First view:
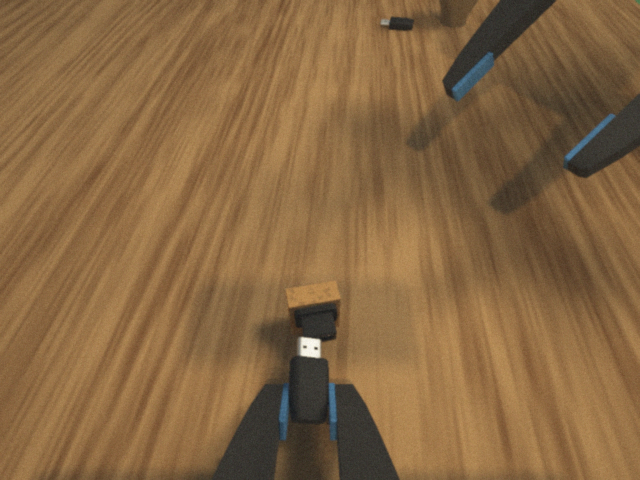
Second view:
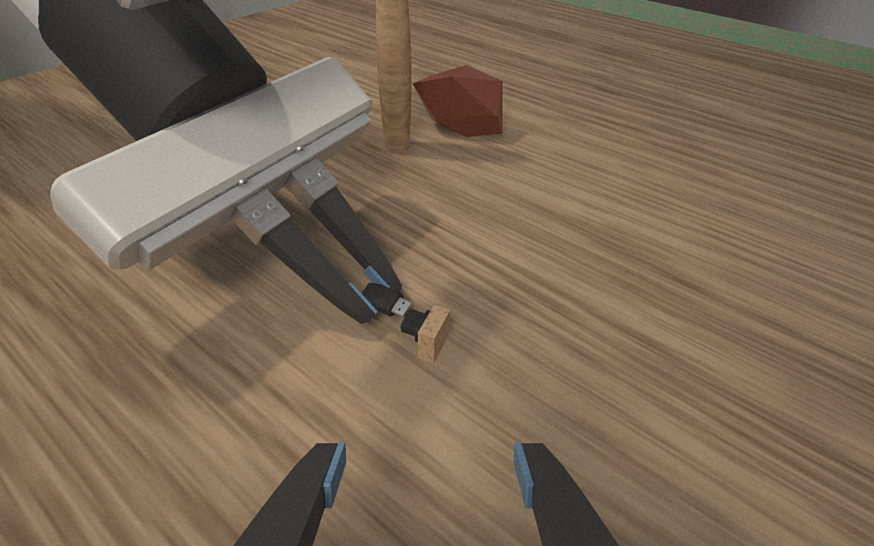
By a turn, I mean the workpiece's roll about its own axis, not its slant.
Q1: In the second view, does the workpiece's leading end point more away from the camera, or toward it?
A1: Toward

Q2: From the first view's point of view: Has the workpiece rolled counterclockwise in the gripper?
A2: No

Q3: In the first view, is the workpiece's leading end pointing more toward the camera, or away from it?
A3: Away
